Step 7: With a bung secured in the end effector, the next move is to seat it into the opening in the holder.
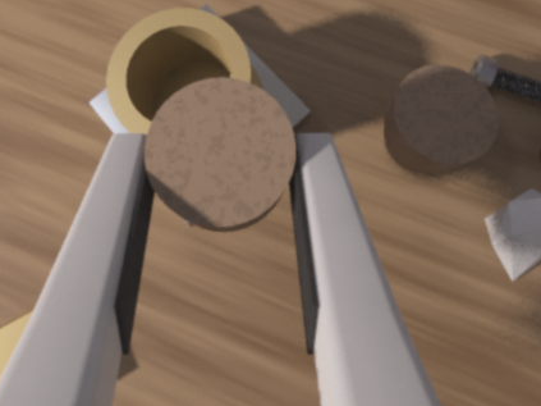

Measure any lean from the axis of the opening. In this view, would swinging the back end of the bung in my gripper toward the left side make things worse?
No
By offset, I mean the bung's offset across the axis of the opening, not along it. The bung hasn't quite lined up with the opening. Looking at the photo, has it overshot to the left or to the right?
It has overshot to the right.
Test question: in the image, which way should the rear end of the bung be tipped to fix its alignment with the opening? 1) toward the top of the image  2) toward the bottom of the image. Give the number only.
2
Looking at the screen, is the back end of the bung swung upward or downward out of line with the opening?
upward
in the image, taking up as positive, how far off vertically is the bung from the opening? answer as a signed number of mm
-23 mm
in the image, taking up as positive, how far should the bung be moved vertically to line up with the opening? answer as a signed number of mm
+23 mm
